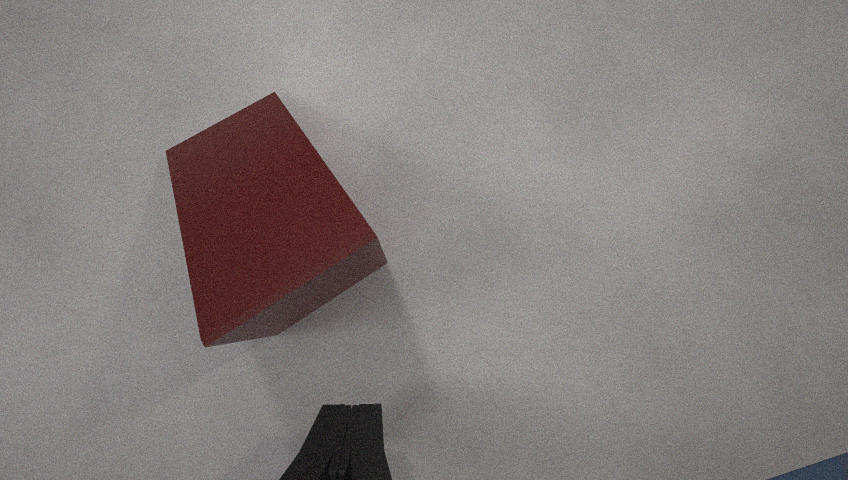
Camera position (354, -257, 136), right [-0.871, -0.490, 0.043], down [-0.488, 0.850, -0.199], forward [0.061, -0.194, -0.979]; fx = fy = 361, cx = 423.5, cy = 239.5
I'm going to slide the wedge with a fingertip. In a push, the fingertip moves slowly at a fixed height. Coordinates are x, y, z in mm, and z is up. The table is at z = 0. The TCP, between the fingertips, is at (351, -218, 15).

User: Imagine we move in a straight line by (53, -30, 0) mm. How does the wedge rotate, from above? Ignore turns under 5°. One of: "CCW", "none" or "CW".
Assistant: CW

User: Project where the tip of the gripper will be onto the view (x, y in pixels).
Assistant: (263, 260)

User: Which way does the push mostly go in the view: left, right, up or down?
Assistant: up

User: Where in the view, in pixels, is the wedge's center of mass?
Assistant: (278, 223)

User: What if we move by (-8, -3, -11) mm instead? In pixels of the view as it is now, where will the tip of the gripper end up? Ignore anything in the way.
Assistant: (382, 423)

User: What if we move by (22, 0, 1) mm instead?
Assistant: (292, 394)
